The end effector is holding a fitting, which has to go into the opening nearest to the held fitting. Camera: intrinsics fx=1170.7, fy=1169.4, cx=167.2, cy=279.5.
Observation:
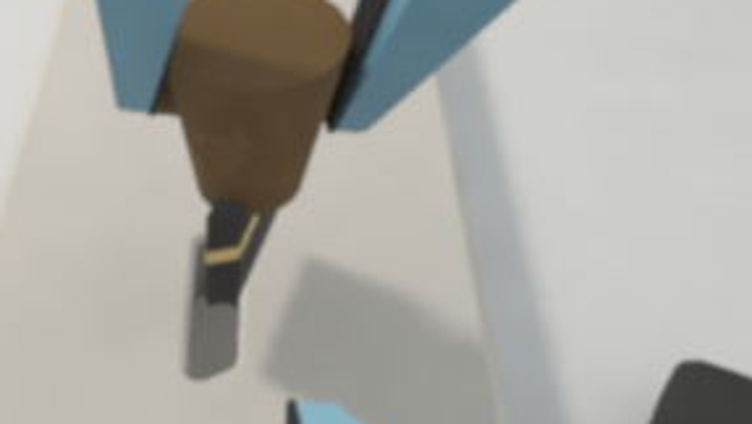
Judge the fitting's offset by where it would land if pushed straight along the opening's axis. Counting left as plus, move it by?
4.3 mm

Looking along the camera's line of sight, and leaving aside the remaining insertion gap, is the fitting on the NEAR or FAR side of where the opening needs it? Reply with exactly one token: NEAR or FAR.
FAR

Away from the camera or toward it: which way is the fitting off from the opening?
away

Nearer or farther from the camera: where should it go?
nearer

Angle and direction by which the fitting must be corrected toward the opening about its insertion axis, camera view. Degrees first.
14.7° counterclockwise

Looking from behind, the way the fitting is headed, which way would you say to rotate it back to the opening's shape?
Counterclockwise.

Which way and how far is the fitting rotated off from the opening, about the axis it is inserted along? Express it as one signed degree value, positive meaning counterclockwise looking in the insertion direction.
-14.7°
